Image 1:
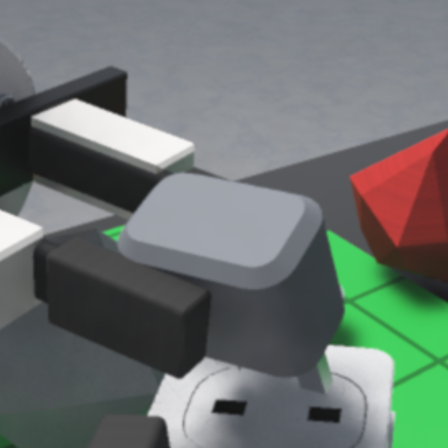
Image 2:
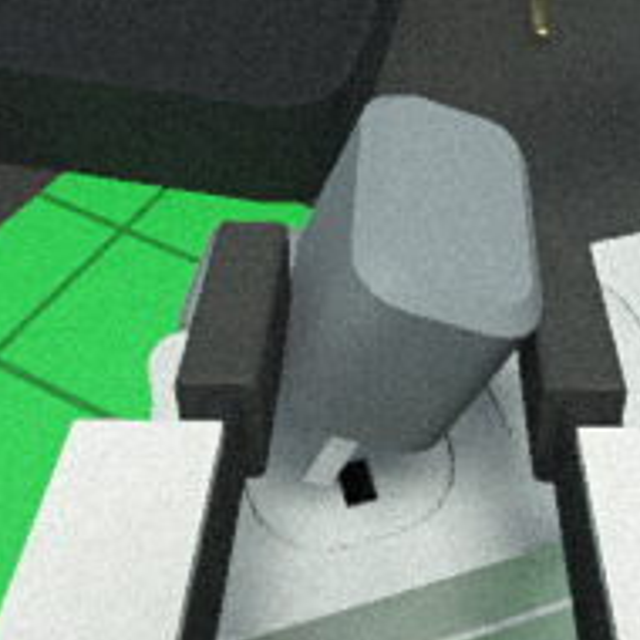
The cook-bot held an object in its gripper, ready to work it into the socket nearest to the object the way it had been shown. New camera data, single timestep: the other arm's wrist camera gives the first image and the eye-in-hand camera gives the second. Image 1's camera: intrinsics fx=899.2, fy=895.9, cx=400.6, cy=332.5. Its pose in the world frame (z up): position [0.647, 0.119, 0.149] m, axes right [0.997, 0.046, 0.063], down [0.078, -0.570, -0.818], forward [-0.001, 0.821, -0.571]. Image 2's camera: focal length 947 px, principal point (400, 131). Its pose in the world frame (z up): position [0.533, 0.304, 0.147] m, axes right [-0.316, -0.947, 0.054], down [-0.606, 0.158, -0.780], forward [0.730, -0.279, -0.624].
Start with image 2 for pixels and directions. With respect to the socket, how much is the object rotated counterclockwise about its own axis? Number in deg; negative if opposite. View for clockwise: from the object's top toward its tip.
-19.3
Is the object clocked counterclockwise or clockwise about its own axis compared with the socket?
Clockwise
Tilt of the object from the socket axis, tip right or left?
Left
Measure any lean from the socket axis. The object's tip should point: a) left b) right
b
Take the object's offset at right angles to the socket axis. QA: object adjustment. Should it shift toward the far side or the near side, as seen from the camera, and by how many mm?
Far side, 1.7 mm
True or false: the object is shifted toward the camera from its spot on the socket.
True
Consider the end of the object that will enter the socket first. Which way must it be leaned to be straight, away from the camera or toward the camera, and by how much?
Toward the camera, 3.9°
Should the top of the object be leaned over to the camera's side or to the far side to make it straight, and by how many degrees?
To the far side, 3.9 degrees.
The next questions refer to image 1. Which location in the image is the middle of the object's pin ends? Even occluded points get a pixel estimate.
(274, 373)
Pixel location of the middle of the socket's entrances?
(277, 410)
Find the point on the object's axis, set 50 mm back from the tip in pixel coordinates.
(215, 217)
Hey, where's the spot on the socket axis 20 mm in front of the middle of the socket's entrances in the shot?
(275, 340)
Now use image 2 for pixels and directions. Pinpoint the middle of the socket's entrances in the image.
(337, 423)
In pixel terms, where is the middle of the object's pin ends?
(322, 399)
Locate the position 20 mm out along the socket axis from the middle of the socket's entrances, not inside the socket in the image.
(338, 344)
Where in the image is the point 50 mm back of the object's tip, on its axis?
(456, 190)
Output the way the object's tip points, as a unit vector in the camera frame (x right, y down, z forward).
[-0.38, 0.69, 0.61]
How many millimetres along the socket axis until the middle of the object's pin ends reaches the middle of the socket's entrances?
8.7 mm
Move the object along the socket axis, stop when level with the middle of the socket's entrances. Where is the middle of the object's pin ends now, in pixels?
(322, 432)
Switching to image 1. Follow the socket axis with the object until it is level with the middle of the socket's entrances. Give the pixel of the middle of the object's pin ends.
(274, 403)
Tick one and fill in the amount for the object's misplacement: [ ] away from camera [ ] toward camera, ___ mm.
Away from camera, 2.9 mm
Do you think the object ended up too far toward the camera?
No
